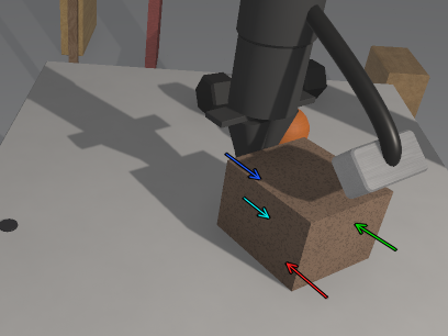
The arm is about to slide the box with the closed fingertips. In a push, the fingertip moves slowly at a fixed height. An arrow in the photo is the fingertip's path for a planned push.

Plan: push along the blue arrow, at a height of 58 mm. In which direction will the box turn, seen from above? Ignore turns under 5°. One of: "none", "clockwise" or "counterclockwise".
counterclockwise

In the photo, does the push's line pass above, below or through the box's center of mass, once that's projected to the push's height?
Below it

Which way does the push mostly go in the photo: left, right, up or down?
right

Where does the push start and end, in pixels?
From (226, 154) to (259, 178)
